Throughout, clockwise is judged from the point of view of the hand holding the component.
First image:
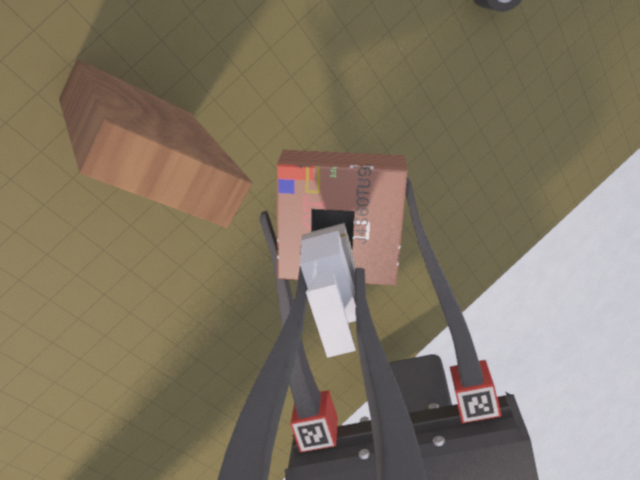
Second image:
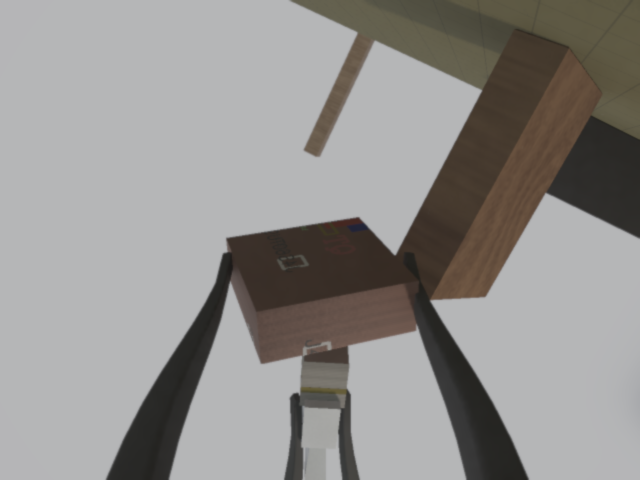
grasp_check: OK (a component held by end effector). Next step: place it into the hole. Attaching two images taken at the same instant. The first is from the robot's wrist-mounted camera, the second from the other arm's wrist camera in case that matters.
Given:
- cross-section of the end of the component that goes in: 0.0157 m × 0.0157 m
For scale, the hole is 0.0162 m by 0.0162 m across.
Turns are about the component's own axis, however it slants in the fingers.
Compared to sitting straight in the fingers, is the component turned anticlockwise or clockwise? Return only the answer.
anticlockwise
